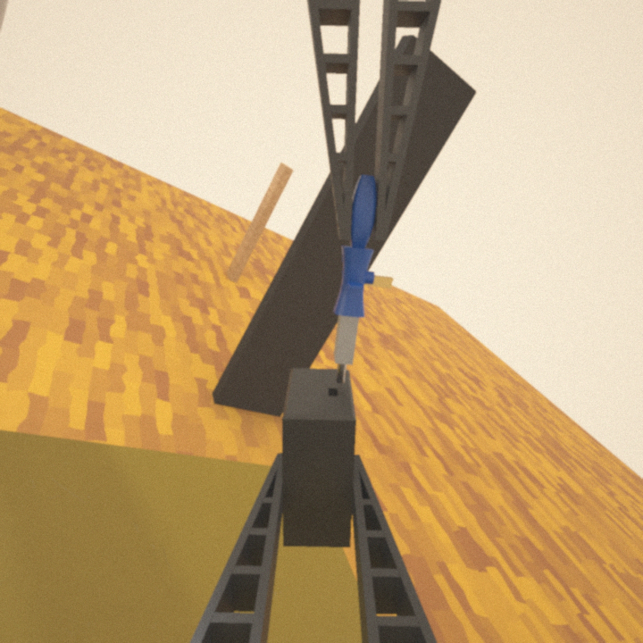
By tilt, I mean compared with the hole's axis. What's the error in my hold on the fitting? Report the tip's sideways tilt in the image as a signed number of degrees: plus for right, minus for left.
-5°
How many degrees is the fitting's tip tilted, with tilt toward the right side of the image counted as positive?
-5°
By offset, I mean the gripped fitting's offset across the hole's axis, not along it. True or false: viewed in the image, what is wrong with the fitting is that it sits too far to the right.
True
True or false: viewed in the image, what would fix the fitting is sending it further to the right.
False
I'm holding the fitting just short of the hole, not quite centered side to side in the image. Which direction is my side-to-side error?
Rightward.
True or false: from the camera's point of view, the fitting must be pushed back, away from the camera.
False
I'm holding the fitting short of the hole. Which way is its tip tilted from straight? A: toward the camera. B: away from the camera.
A
